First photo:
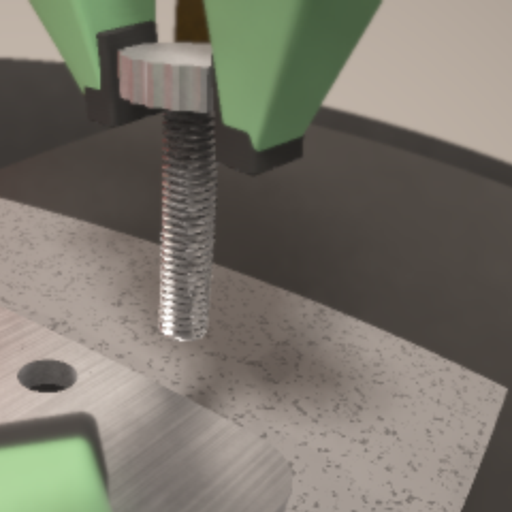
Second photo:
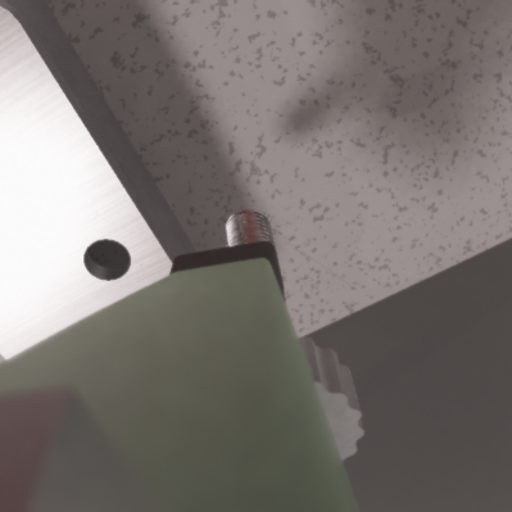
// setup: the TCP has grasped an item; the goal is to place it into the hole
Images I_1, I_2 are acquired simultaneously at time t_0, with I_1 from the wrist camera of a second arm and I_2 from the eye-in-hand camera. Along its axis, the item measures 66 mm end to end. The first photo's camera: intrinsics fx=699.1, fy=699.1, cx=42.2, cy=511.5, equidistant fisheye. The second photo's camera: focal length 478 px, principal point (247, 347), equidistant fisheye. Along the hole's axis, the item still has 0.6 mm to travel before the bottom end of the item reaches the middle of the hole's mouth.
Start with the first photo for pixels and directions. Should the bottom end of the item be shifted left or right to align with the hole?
Left
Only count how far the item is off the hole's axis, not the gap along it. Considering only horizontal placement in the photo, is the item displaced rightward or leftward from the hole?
It's displaced rightward.
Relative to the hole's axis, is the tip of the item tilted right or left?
Right
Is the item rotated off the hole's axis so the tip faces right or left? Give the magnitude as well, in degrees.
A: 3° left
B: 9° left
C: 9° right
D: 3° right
D
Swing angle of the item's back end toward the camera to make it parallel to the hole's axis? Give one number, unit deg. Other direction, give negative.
-3
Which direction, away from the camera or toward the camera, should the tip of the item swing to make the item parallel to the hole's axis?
Toward
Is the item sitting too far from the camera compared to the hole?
Yes
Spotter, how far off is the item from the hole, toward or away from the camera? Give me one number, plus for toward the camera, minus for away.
-24 mm
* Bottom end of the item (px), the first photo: (183, 329)
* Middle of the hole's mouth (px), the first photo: (47, 375)
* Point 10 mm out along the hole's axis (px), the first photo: (47, 335)
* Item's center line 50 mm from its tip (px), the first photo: (191, 127)
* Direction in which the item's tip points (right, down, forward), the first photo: [0.07, 0.68, 0.73]
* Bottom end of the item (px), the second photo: (249, 228)
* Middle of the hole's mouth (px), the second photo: (107, 260)
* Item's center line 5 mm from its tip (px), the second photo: (250, 237)
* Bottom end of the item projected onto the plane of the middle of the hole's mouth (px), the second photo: (249, 227)
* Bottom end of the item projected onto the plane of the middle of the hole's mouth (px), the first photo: (183, 331)
